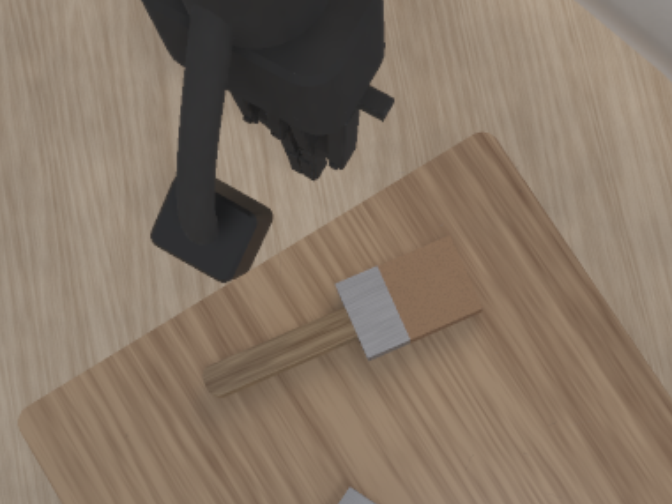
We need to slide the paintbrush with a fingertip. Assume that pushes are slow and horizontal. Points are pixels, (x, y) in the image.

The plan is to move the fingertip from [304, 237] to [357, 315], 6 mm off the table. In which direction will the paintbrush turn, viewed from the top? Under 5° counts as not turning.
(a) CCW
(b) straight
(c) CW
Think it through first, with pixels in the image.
In the image, it goes mostly down.
The center of mass is at [361, 319].
The push's line passes through the center of mass.
Pushing down, through the center of mass, slides it with almost no turn.
Answer: b
